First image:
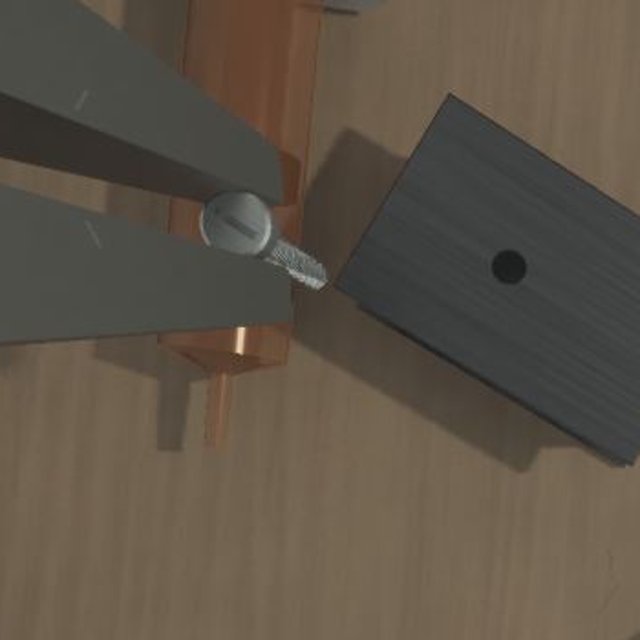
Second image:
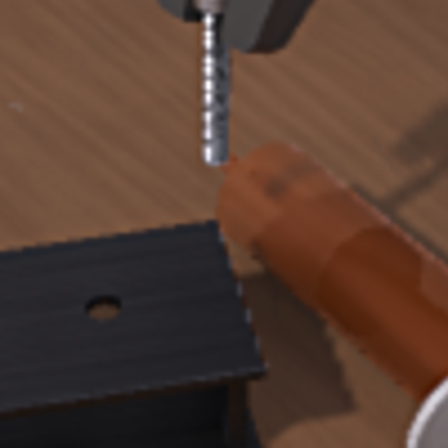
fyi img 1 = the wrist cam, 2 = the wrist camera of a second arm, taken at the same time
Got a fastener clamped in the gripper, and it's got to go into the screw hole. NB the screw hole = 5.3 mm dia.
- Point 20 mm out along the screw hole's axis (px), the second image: (95, 202)
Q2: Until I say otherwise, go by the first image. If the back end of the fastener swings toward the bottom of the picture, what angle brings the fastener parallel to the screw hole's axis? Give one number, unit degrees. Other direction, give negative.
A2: 0
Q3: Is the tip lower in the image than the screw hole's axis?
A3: Yes
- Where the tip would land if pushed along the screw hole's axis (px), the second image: (216, 214)
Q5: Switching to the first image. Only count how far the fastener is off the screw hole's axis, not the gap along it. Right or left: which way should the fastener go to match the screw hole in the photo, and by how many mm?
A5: Right, 26.6 mm
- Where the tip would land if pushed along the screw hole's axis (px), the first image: (329, 289)
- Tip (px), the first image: (313, 275)
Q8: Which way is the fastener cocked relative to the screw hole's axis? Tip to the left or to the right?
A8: Right
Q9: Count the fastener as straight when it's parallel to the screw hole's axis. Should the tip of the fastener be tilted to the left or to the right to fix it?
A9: The tip should be tilted to the left.
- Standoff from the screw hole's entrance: 11.0 mm
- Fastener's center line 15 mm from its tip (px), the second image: (217, 77)
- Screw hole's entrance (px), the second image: (103, 307)
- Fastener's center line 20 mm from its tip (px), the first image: (268, 245)
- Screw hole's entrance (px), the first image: (509, 267)
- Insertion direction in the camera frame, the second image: [0.03, 0.78, 0.62]
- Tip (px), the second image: (215, 159)
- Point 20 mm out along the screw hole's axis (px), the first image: (503, 238)
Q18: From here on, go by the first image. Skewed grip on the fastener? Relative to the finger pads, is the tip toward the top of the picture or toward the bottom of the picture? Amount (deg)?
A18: 0°
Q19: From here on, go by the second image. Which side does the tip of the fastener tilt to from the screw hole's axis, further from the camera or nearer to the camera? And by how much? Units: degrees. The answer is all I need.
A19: 2° nearer
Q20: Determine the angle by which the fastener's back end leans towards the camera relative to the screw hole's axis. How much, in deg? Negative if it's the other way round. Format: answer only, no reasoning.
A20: -2
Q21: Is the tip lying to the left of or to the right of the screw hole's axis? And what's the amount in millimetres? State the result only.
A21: 17.8 mm right
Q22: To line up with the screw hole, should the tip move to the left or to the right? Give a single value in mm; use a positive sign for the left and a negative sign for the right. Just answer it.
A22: 17.8
